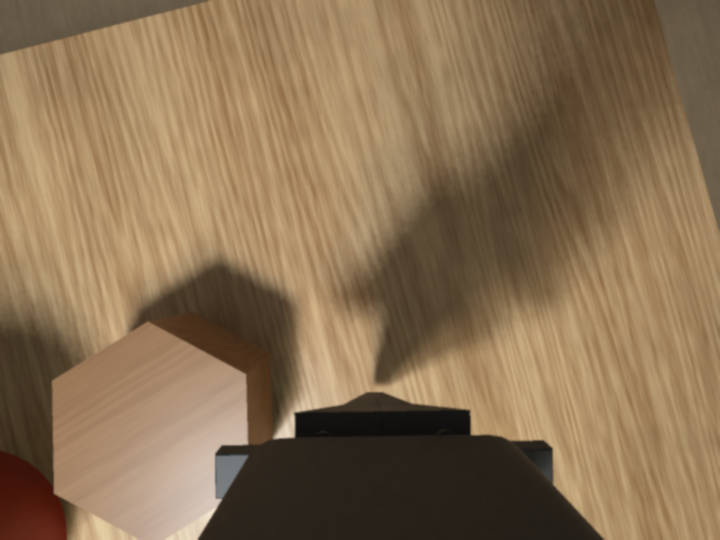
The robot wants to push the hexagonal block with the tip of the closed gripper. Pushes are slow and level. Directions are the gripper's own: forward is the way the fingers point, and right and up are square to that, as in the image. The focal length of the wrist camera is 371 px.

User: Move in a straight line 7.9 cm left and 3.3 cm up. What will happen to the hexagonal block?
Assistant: It slides, and turns counterclockwise by about 40° (seen from above).

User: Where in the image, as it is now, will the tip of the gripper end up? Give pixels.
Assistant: (200, 325)

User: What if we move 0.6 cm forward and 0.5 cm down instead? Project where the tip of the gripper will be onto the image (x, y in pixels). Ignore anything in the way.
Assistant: (373, 401)
